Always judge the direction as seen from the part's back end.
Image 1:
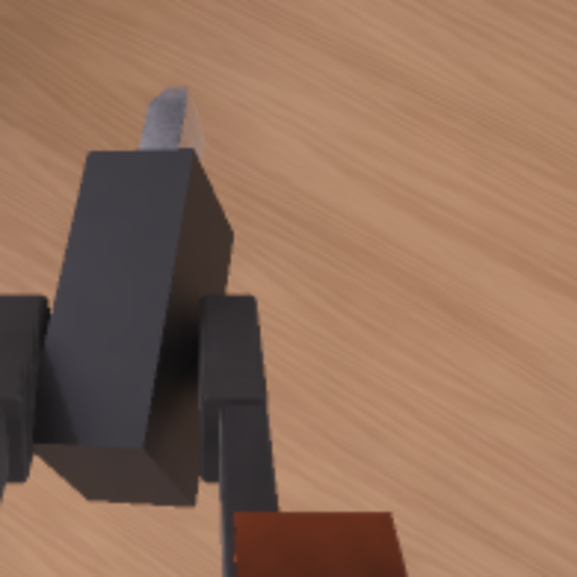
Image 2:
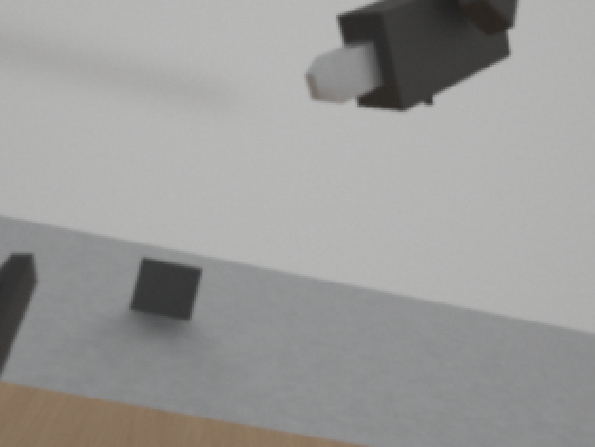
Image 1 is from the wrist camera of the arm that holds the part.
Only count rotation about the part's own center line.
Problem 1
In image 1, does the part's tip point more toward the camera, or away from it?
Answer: away

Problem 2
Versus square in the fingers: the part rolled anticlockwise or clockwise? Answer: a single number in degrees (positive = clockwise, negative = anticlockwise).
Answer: -15
